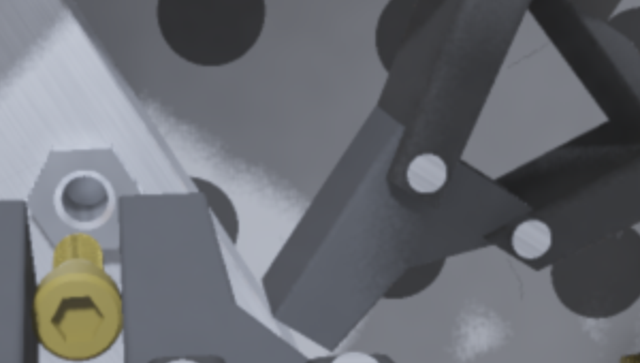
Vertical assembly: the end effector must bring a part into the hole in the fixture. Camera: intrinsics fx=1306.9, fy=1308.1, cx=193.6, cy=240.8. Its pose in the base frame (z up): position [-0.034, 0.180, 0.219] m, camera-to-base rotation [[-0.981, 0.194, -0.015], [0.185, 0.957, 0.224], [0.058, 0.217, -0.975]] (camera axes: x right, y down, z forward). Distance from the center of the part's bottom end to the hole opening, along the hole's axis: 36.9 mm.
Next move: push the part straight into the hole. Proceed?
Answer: Yes. It's lined up and straight, so guide it straight in.
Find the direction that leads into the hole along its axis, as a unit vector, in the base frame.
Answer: [0.00, 0.00, -1.00]
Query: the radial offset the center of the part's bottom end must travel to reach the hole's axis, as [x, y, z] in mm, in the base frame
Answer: [0.2, 0.2, 0.0]
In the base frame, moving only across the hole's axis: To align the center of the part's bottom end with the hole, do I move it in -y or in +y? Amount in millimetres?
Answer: +y, 0.2 mm
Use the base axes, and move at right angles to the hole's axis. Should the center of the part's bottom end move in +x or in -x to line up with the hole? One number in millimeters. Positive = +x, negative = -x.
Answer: 0.2
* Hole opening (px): (84, 200)
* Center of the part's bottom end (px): (78, 256)
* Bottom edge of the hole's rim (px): (85, 223)
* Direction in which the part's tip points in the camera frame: [-0.08, -0.24, 0.97]
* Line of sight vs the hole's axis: 11 deg
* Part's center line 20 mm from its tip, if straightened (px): (72, 301)
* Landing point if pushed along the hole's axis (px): (85, 198)
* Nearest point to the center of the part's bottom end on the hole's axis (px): (77, 258)
